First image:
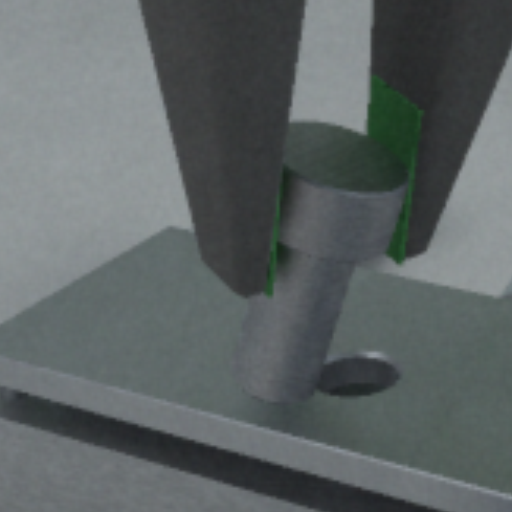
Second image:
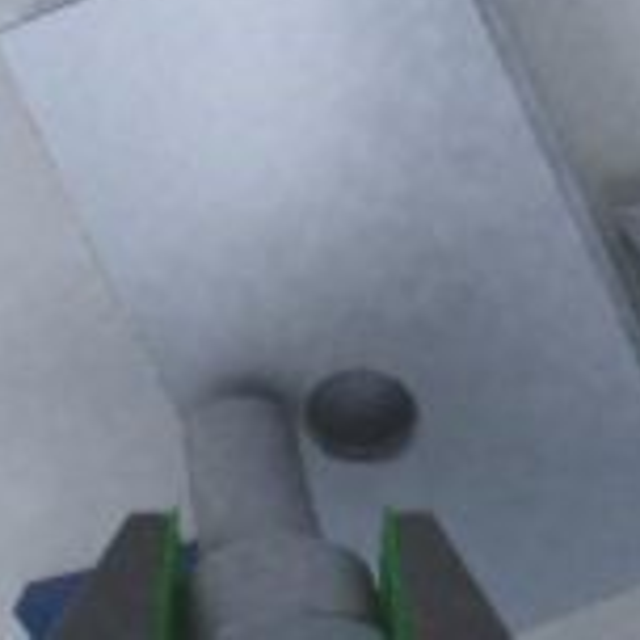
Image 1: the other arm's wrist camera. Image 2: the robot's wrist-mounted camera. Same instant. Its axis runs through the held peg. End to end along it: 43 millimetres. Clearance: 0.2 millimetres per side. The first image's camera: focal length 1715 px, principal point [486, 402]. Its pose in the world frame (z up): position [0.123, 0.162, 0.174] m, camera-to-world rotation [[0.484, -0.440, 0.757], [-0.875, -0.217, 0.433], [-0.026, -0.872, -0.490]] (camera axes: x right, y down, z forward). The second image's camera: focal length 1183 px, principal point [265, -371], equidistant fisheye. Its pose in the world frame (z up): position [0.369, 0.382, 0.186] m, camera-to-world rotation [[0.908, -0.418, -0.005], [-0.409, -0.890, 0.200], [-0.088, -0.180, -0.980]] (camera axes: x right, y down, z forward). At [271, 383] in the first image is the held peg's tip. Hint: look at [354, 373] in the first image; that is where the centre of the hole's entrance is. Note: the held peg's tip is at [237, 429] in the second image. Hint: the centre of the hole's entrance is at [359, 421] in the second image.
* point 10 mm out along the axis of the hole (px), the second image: [358, 455]

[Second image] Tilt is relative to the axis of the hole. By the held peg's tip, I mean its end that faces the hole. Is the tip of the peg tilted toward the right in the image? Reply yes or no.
no

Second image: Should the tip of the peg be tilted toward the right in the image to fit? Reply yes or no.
yes
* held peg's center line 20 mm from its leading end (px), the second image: [258, 533]
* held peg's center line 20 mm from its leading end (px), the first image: [301, 281]
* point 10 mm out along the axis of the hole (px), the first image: [350, 320]

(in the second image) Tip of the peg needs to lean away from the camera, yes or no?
Yes
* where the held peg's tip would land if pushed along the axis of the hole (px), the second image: [240, 418]
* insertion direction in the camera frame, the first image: [0.03, 0.87, 0.49]

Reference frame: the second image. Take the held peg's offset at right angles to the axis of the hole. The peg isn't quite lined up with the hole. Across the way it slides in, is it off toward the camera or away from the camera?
away

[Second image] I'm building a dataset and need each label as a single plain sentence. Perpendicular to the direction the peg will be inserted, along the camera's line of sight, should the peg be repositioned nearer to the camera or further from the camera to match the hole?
It should be repositioned nearer to the camera.
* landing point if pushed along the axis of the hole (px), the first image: [273, 402]

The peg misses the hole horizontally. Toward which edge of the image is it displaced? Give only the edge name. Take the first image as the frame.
left

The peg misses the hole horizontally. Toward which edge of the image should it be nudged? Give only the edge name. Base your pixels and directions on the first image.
right

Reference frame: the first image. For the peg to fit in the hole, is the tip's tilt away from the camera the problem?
Yes

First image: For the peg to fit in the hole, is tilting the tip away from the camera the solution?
No

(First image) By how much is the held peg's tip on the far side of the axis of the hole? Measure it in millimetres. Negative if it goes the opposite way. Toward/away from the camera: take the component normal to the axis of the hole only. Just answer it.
-7.9
